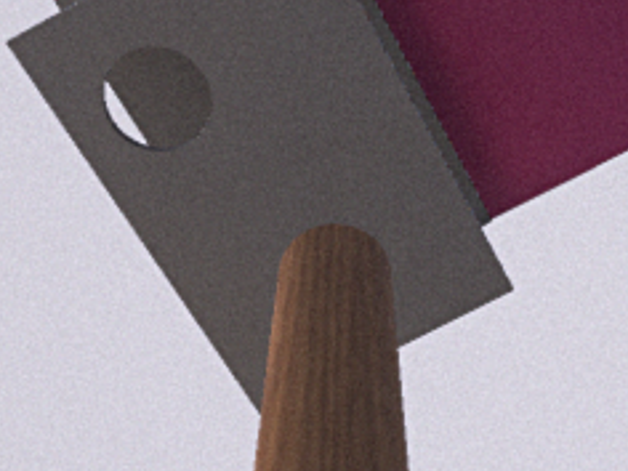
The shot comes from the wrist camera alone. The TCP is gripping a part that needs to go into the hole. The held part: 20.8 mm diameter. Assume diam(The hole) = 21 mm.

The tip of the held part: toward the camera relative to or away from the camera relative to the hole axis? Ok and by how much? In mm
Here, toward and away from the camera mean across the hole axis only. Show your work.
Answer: Tip at (335, 276), hole at (157, 99)
Gap along the axis ≈ 27.6 mm
Pushed straight in, it lands at (336, 223)
Its miss has a component of 77.0 px away from the camera
Scale that way ≈ 4.73 px/mm
Offset = 77.0 / 4.73 = 16.3 mm
Answer: 16.3 mm away
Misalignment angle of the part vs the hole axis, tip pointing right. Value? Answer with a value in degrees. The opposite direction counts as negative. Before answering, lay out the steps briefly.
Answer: Tip at (335, 276)
50 mm back along its center line: (333, 410)
If it were straight, that would be at (333, 410)
The difference has a component of 0.0 px right
At about 6.77 px/mm, that's 0.0 / 6.77 = 0.0 mm
Its rear end leans asin(0.0 / 50) = 0° that way
Answer: 0
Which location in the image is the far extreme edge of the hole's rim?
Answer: (147, 149)
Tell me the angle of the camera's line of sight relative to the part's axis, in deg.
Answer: 23
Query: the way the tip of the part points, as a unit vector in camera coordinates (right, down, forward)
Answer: [-0.10, -0.40, 0.91]
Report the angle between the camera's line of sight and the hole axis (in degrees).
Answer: 17
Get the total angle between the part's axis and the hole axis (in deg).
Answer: 0
